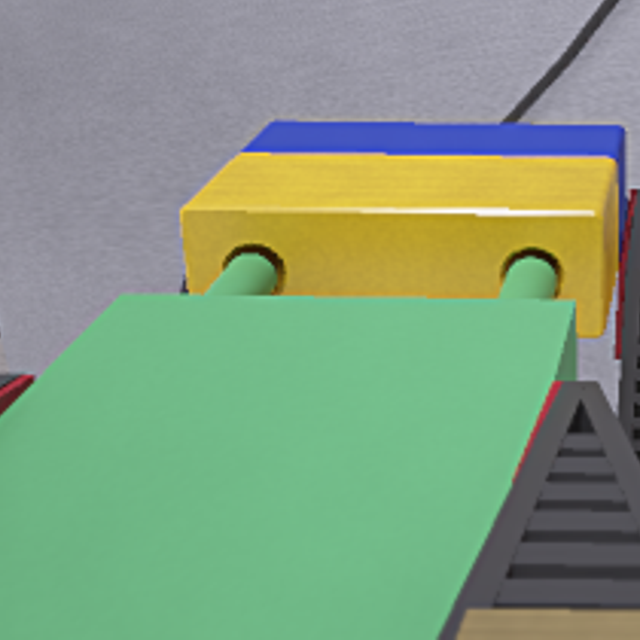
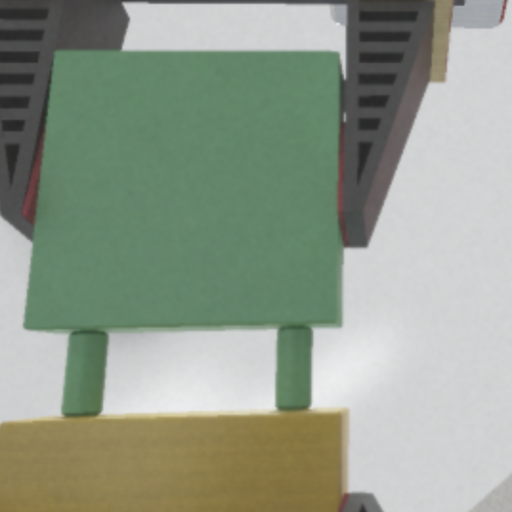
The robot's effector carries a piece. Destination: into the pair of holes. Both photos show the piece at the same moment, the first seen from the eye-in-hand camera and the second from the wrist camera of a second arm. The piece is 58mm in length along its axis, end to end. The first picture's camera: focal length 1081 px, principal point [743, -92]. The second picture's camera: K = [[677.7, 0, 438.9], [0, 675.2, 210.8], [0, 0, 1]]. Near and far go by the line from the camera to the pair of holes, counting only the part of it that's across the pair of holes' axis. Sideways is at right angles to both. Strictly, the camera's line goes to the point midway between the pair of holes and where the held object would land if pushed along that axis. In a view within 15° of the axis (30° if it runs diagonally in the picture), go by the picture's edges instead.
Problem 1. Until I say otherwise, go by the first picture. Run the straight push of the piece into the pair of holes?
Yes. It's lined up and straight, so slide it straight in.
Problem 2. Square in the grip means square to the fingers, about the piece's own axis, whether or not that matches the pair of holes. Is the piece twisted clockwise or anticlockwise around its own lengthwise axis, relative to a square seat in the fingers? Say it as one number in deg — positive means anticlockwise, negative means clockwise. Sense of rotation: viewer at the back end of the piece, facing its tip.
0.0
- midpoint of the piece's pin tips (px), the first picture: [393, 275]
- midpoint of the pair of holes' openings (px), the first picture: [394, 274]
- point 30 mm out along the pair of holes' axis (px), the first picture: [283, 465]
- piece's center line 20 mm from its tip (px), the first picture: [326, 391]
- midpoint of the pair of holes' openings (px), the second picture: [188, 413]
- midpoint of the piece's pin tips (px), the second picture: [188, 412]
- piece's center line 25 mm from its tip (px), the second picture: [197, 252]
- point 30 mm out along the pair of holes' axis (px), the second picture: [199, 223]
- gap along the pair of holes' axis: 0.1 mm
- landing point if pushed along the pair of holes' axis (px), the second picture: [188, 413]
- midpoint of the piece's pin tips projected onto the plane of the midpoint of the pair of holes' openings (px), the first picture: [394, 274]
